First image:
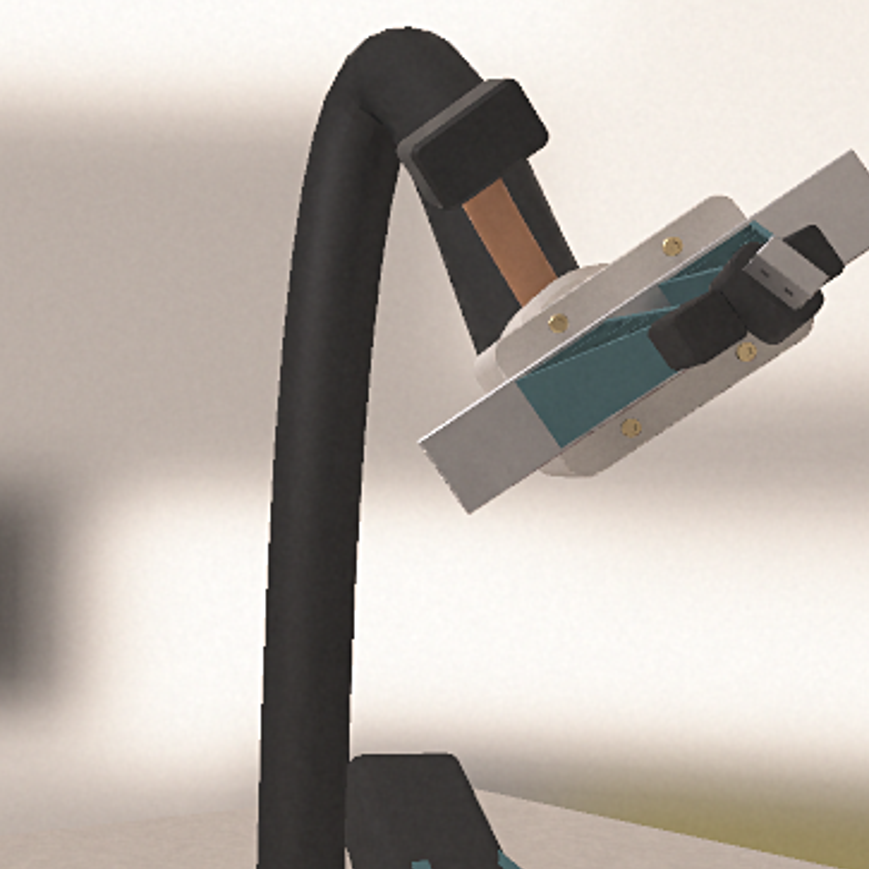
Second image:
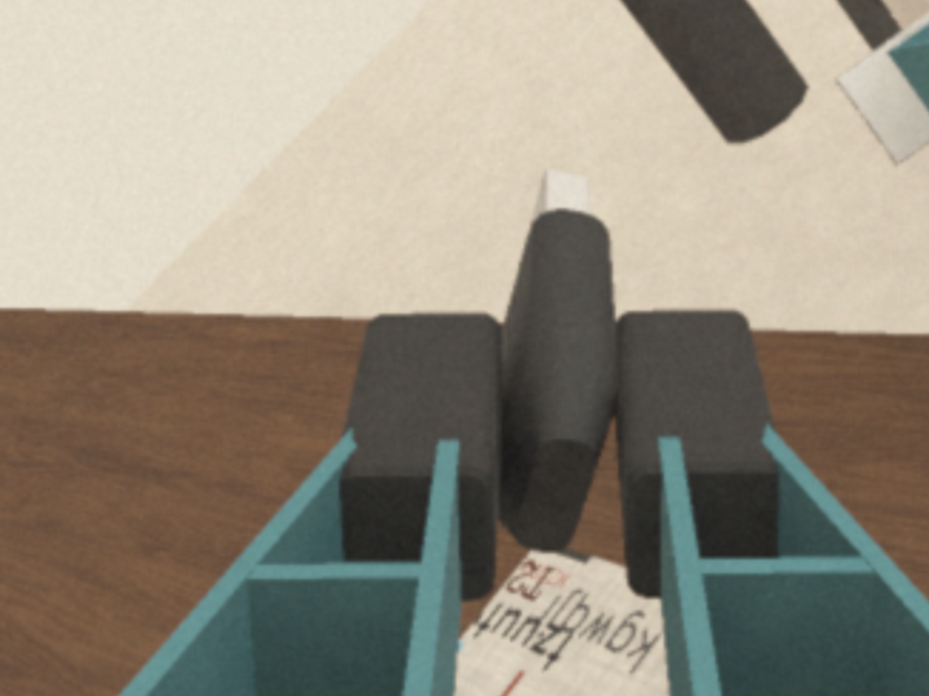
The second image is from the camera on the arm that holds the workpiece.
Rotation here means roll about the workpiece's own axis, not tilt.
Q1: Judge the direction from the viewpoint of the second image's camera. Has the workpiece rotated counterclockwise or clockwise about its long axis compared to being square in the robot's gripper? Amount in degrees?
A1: 14.3 degrees clockwise
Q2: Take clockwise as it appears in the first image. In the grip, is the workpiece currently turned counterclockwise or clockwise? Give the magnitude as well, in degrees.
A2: 14.3 degrees counterclockwise
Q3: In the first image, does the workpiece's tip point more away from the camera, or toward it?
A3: Toward
